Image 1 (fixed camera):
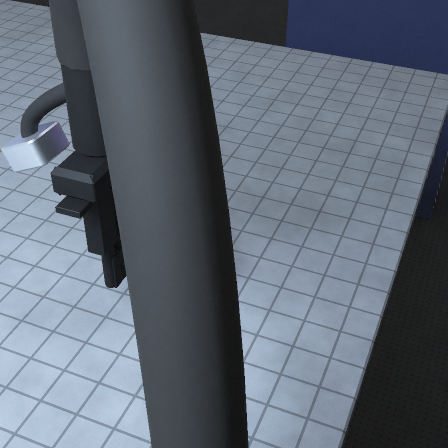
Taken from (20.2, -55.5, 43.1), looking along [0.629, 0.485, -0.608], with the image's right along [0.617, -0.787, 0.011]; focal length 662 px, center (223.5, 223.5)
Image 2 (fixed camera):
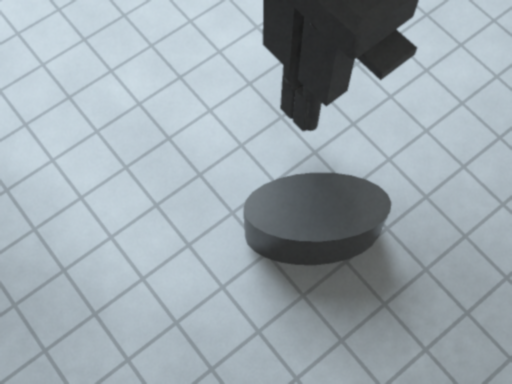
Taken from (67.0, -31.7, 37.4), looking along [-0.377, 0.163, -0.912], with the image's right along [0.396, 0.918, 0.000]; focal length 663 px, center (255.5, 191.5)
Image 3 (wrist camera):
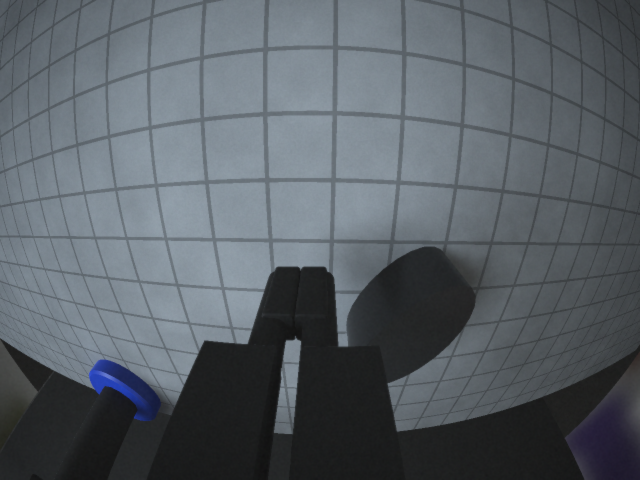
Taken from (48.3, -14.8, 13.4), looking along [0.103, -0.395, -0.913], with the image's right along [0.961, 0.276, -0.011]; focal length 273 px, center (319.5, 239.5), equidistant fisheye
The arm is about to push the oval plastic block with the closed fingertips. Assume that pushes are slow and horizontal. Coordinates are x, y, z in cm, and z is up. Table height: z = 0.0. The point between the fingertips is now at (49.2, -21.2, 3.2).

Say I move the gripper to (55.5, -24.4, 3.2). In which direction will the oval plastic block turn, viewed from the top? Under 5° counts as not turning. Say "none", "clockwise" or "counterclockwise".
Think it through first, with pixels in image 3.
The push goes from (301, 278) to (398, 350).
In image 3, it goes mostly right.
The center of mass is at (402, 318). Projected to the push's height, it's at (407, 331).
The push's line passes below the center of mass.
Pushing right, below the center of mass, turns it counterclockwise.
Answer: counterclockwise
